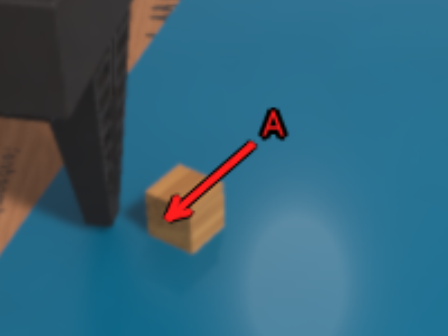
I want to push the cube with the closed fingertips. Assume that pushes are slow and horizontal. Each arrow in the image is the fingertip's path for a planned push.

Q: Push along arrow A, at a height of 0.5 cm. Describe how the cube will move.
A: It slides, and turns counterclockwise by about 30° (seen from above).
